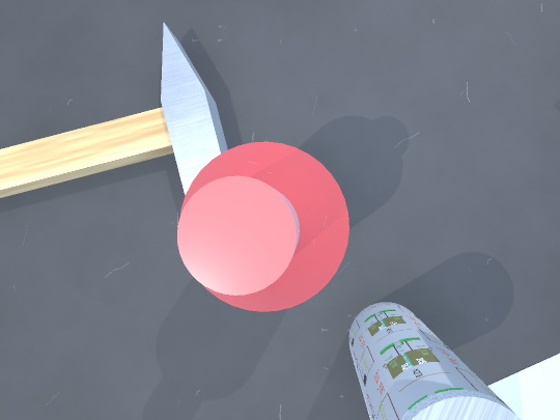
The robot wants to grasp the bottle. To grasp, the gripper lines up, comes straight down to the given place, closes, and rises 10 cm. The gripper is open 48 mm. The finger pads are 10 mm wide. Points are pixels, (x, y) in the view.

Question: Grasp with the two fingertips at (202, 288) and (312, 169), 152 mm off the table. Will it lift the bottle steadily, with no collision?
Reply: Yes.
